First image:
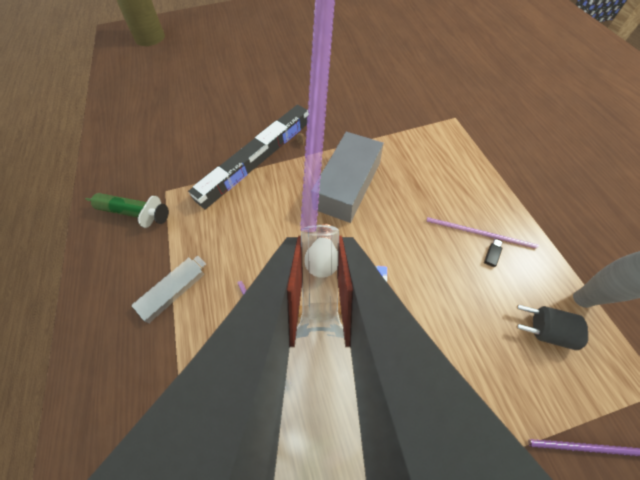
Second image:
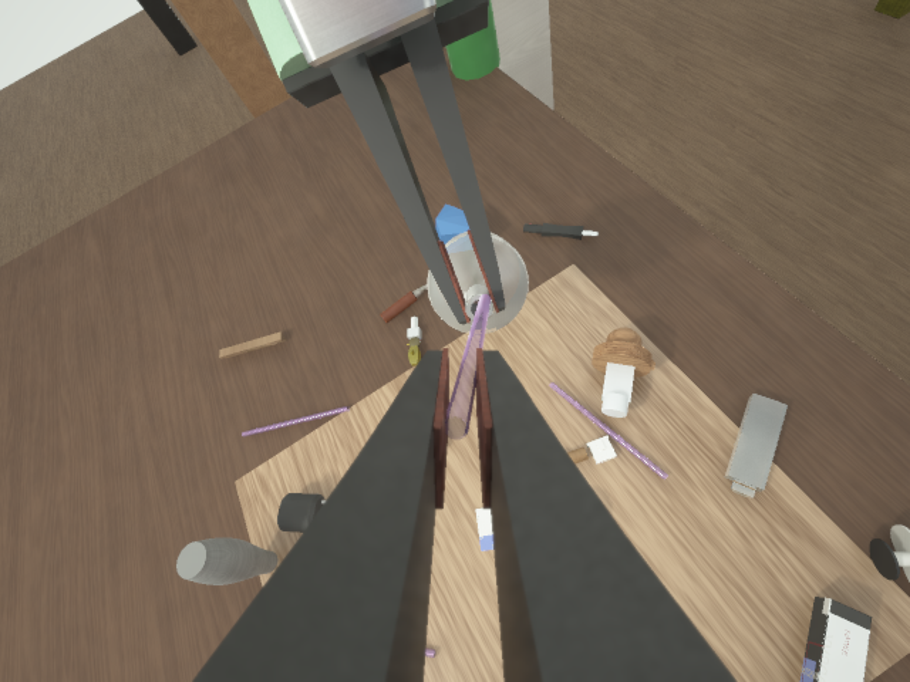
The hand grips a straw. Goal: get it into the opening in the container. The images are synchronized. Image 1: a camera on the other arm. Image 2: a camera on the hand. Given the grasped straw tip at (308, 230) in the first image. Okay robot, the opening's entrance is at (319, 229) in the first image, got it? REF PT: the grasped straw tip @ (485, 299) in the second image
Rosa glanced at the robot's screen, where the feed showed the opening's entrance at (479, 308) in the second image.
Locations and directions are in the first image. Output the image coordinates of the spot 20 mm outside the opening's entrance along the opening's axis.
(319, 168)

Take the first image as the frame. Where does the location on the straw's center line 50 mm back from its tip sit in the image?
(320, 59)

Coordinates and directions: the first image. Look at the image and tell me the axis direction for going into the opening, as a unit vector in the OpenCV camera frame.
[0.00, 0.96, 0.28]

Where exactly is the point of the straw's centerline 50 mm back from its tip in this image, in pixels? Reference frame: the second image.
(477, 331)

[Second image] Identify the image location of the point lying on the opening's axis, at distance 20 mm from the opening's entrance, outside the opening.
(480, 318)

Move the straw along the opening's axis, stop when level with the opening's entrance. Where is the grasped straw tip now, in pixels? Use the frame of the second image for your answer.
(485, 299)

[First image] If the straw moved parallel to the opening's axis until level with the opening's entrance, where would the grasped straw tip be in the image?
(308, 231)

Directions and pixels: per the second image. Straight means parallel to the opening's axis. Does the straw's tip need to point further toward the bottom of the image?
Yes

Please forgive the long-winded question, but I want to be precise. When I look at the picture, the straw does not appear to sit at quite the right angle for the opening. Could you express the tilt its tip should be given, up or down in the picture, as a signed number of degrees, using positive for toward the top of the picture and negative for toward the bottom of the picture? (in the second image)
-2°

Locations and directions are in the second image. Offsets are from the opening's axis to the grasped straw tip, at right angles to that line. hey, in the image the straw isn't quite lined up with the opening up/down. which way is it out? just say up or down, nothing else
up

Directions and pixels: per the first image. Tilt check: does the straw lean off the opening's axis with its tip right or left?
left

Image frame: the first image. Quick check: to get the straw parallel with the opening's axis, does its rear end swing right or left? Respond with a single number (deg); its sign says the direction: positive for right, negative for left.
-5
